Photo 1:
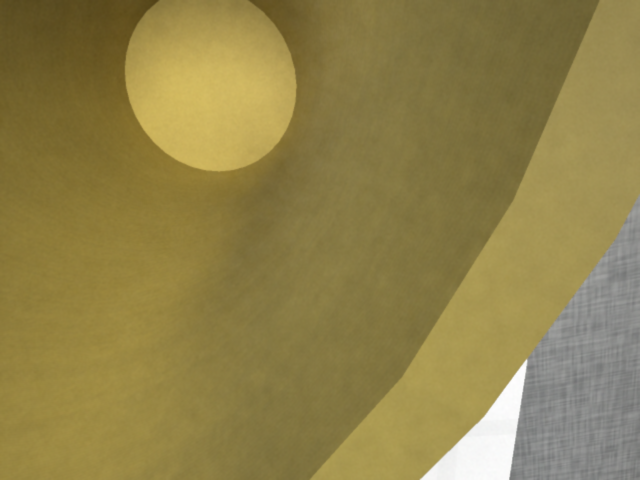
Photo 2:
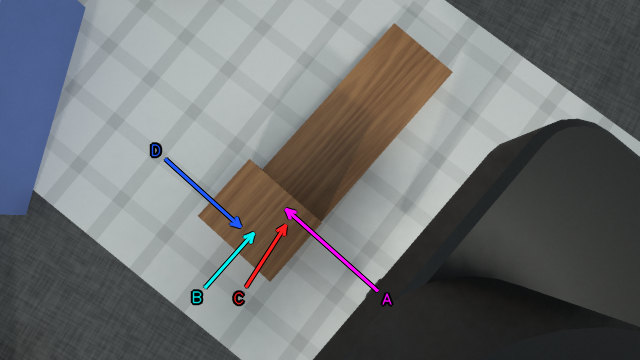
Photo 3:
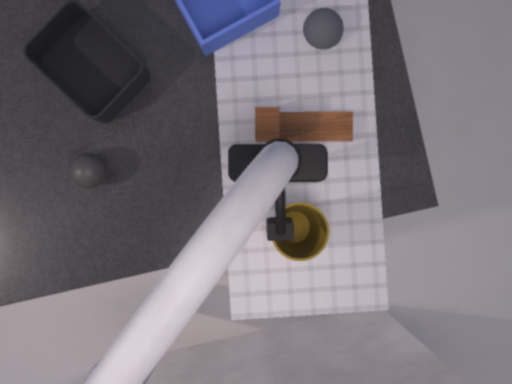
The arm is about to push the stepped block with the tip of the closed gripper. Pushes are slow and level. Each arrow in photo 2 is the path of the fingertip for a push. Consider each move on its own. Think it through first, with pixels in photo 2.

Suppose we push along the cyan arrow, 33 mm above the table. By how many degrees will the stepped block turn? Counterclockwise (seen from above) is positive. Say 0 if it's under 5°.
Center of mass: (308, 175)
Path: (205, 287) to (253, 233)
The line of the push goes through the center of mass.
That leaves almost no lever to turn it.
Answer: 0

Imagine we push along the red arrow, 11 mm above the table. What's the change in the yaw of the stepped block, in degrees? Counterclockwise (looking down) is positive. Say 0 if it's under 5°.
Center of mass: (308, 175)
Path: (246, 286) to (285, 225)
Looking along the push, its line passes 4 mm right of the center of mass.
That leaves almost no lever to turn it.
Answer: 0
